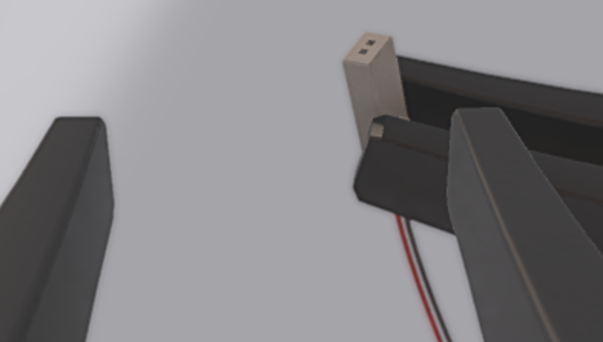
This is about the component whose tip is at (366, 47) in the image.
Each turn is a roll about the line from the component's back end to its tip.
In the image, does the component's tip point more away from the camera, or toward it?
toward
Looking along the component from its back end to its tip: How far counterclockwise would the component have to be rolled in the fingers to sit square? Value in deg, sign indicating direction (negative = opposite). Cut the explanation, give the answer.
-20
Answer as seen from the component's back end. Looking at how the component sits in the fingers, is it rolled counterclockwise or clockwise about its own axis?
counterclockwise
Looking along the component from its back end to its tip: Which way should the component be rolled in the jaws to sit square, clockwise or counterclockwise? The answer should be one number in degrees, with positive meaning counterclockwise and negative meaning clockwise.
-20
